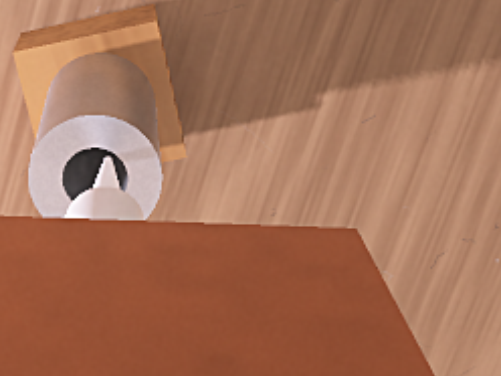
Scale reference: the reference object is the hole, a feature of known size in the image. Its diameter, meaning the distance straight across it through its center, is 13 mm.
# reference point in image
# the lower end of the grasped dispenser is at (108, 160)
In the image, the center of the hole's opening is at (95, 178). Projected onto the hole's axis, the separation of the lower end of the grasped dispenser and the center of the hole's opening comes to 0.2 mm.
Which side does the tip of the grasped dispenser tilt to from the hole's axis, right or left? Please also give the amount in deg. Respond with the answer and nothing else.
0°

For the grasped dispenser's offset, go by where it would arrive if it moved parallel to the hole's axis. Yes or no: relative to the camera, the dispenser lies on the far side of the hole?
No

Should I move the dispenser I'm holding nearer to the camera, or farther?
I should move it farther.

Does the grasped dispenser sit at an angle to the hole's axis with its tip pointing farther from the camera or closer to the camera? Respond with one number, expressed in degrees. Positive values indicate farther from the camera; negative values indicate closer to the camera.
0
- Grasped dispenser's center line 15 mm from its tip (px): (106, 190)
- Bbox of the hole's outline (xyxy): [62, 147, 127, 209]
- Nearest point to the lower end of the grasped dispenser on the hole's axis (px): (95, 179)
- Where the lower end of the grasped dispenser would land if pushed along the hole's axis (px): (108, 160)
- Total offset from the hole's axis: 4.7 mm
